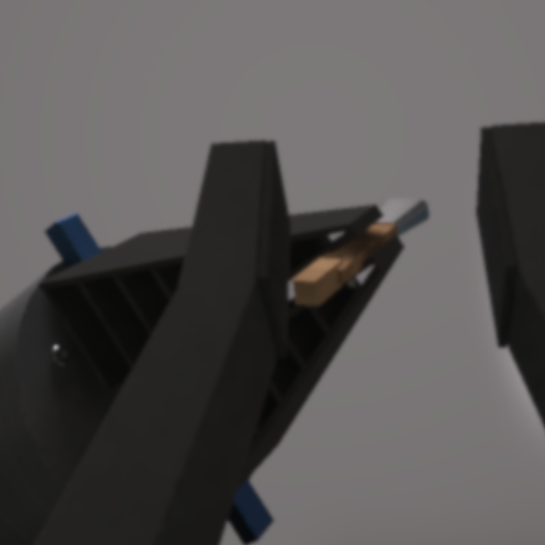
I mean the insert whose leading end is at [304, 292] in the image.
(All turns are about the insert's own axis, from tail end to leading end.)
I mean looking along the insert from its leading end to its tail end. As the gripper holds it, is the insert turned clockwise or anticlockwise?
clockwise
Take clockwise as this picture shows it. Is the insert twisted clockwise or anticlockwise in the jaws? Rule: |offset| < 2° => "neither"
clockwise
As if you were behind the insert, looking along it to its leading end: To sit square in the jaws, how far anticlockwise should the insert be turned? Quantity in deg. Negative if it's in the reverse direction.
-31.6
